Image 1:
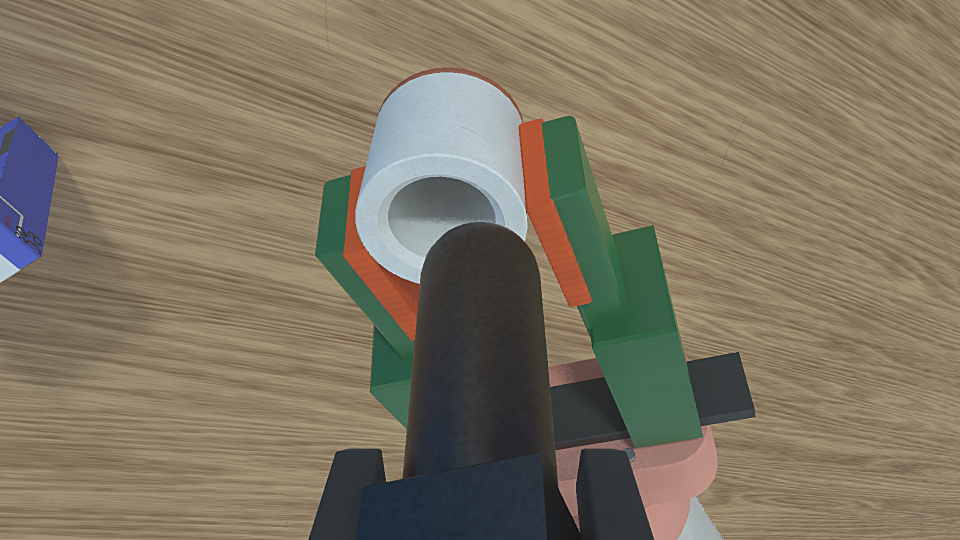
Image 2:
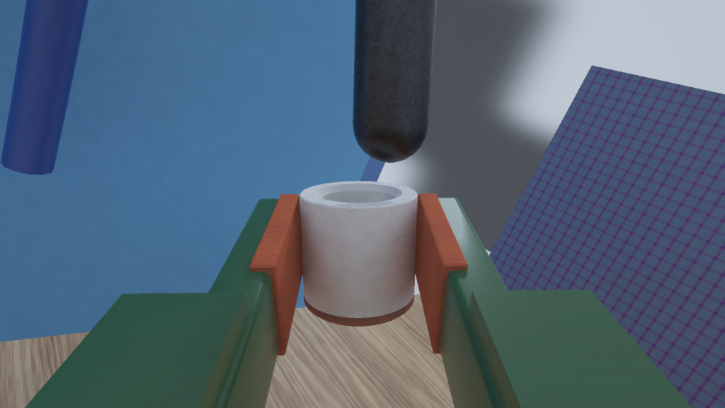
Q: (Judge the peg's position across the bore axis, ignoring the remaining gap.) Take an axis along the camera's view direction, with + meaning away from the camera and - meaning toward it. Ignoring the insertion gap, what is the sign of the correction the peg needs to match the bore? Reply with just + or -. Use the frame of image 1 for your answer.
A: +
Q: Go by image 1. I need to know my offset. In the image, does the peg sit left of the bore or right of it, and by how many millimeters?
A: Right of it, 8 mm
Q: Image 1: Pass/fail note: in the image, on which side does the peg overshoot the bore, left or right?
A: Right
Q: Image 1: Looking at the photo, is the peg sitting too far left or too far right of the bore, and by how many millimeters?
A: Too far right, 8 mm
